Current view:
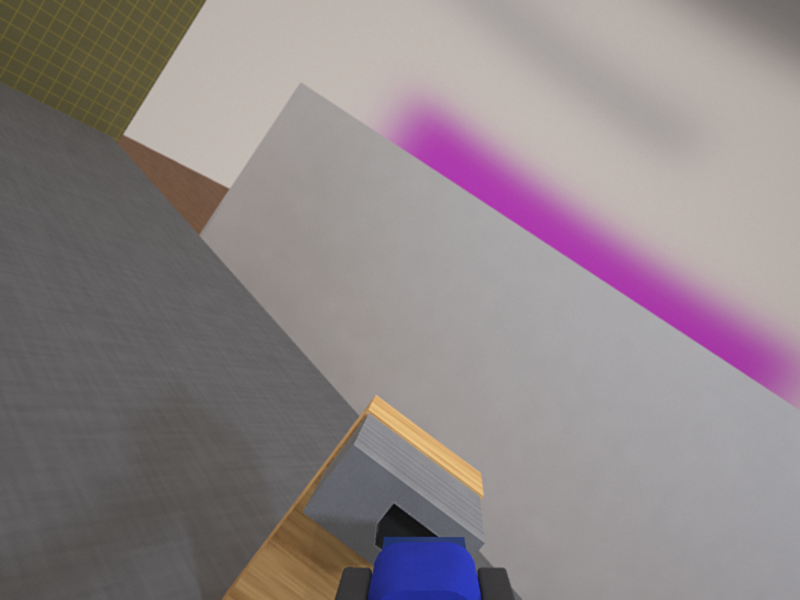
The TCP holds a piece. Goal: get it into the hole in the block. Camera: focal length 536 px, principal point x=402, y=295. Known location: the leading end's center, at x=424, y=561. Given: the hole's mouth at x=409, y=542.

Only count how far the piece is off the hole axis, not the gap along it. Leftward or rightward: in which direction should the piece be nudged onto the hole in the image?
Leftward
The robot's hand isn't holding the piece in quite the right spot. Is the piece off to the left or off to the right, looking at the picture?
It's off to the right.
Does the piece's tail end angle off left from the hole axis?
no
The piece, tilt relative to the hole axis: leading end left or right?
left
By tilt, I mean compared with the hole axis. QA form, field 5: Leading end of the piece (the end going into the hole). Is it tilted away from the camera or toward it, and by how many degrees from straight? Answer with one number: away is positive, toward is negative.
6°
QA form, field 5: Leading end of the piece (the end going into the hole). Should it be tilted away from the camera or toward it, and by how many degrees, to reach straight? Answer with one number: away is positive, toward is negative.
-6°
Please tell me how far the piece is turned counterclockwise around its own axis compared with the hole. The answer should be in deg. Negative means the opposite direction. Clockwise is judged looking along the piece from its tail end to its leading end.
38
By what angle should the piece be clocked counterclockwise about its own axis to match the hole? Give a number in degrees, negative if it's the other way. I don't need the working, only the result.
-38
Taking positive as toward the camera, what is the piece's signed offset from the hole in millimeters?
+5.1 mm
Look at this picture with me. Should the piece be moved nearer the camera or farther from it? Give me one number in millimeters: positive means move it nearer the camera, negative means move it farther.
-5.1 mm
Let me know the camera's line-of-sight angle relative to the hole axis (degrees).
31
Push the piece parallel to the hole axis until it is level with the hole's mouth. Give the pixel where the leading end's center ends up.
x=427, y=529
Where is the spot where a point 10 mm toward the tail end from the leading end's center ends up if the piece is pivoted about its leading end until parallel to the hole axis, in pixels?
x=422, y=584
